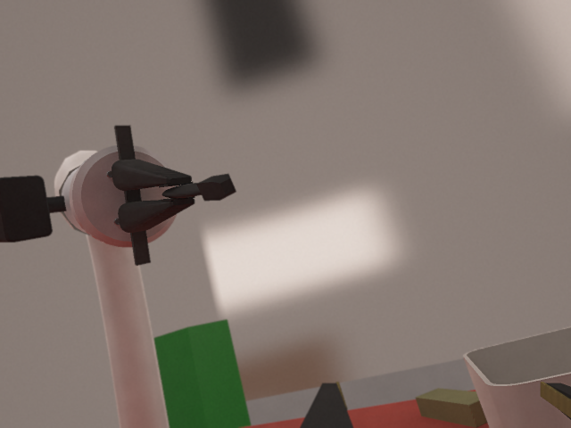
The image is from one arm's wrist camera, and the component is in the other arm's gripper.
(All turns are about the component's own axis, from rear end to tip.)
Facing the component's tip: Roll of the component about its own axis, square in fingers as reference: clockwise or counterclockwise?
counterclockwise
